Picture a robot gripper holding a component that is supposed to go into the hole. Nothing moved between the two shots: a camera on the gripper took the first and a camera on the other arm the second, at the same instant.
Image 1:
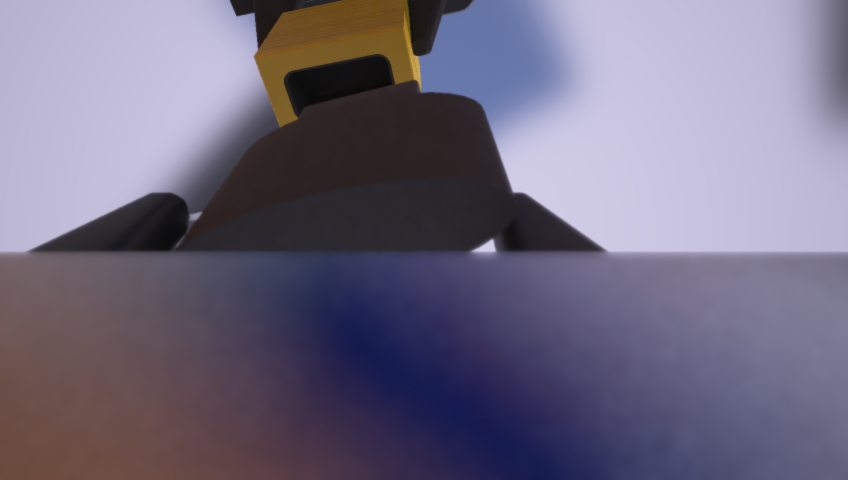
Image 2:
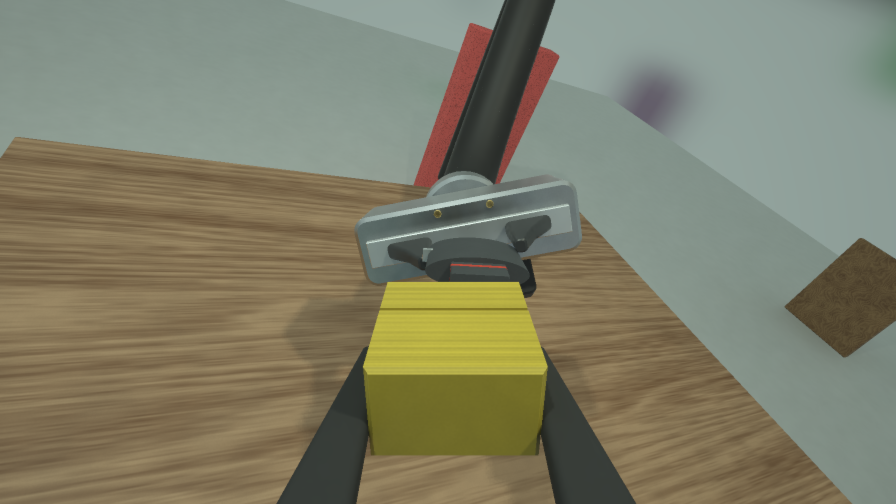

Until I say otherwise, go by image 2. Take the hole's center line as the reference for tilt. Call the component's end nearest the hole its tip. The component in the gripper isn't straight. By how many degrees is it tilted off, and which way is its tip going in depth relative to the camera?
6°, tip toward the camera
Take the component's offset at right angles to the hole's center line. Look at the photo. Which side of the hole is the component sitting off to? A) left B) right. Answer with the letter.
B
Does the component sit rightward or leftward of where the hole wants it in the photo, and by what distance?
Rightward, 11.5 mm
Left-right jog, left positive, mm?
11.5 mm
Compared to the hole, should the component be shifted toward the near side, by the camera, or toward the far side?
Toward the near side, 9.5 mm.
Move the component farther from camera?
No
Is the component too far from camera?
Yes
